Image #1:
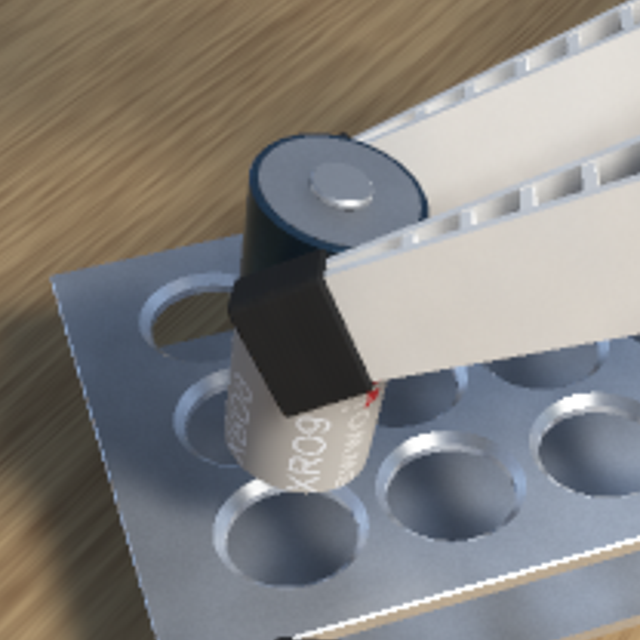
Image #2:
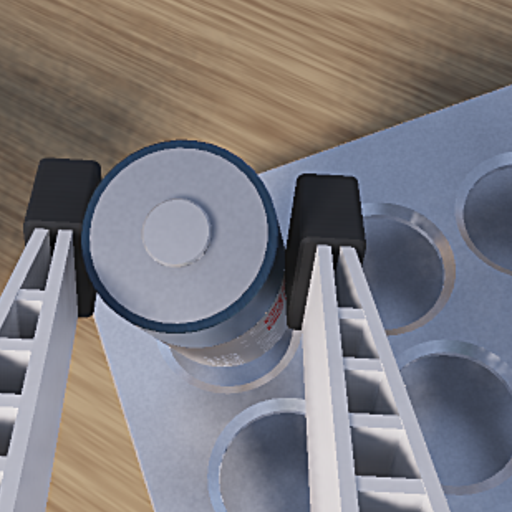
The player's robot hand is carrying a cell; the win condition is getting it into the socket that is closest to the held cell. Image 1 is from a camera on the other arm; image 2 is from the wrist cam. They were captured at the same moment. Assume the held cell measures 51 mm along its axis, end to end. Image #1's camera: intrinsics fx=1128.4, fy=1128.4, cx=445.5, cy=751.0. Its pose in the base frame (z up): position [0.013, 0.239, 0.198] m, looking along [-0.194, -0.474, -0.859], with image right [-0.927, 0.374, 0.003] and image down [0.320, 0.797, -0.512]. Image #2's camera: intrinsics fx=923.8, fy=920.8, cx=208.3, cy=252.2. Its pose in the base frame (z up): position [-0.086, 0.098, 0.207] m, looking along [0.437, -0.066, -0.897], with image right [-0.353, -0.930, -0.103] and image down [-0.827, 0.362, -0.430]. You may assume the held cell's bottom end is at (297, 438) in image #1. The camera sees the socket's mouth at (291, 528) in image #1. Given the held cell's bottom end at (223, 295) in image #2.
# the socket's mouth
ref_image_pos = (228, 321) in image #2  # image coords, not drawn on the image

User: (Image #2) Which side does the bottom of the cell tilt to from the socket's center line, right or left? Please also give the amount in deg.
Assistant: Right, 5 deg

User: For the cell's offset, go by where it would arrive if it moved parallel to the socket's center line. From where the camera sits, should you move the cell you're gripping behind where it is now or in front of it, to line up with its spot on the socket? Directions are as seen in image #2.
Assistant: Behind

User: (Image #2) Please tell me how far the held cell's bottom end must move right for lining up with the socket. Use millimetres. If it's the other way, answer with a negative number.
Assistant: 0

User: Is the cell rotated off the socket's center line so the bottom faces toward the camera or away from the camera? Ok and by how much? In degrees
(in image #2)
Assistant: Away, 13 deg

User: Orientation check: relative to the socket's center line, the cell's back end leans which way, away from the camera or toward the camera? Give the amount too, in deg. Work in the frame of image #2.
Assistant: Toward, 13 deg

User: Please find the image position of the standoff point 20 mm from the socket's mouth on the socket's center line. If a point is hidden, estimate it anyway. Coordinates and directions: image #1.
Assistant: (278, 452)

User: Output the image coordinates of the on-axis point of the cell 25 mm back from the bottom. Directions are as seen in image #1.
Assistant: (316, 328)

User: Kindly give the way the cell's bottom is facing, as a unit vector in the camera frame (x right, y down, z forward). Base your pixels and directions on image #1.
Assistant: [-0.24, 0.47, 0.85]

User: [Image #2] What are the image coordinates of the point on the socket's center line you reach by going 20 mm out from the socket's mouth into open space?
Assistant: (219, 283)

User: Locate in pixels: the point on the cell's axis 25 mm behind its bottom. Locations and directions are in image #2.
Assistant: (204, 270)

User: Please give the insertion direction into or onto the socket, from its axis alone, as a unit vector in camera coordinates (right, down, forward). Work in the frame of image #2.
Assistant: [0.10, 0.43, 0.90]

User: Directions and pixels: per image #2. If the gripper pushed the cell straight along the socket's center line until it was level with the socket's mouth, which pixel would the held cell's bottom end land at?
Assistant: (233, 338)

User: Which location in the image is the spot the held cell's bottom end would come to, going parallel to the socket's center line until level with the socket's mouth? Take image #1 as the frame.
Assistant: (309, 524)
